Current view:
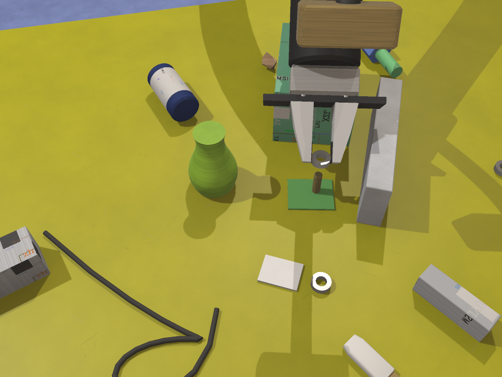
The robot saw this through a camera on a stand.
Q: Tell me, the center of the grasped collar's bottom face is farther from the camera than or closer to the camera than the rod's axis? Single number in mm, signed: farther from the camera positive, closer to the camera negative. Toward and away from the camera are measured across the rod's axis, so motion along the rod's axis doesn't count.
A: -0.6
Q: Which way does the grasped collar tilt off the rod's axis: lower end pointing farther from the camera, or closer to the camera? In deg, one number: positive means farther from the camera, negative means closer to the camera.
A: 0
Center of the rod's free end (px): (318, 174)
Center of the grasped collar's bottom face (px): (320, 161)
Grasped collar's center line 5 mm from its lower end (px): (321, 157)
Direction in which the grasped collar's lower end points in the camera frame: [0.00, 0.62, 0.79]
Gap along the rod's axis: 17.4 mm
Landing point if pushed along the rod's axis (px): (318, 174)
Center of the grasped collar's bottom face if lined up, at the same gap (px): (320, 161)
